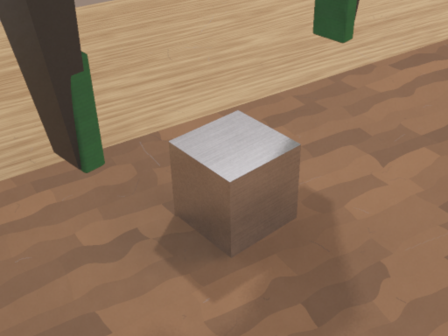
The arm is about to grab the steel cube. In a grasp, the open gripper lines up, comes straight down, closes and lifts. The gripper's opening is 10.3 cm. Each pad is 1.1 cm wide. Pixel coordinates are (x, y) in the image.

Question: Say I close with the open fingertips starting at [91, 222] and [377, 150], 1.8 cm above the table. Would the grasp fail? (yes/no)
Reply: no
